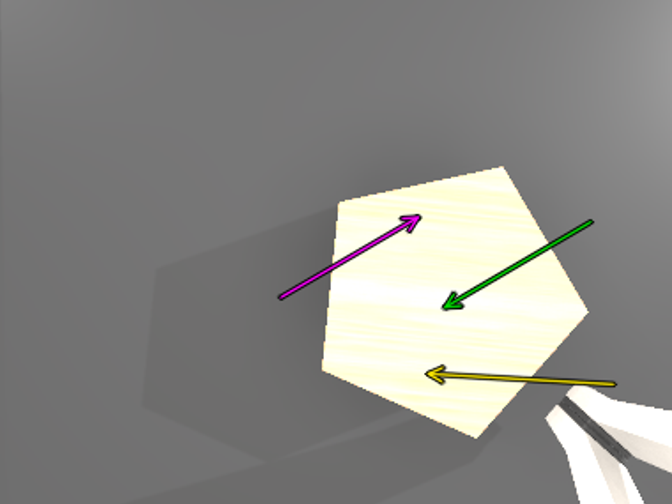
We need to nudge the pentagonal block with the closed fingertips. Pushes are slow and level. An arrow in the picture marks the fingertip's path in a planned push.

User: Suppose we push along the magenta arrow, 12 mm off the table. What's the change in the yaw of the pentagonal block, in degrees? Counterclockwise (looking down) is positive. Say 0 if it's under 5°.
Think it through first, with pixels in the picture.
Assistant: The push goes from (280, 297) to (417, 217).
In the picture, it goes mostly right.
The center of mass is at (435, 287). Projected to the push's height, it's at (432, 283).
The push's line passes above the center of mass.
Pushing right, above the center of mass, turns it clockwise.
Answer: -36
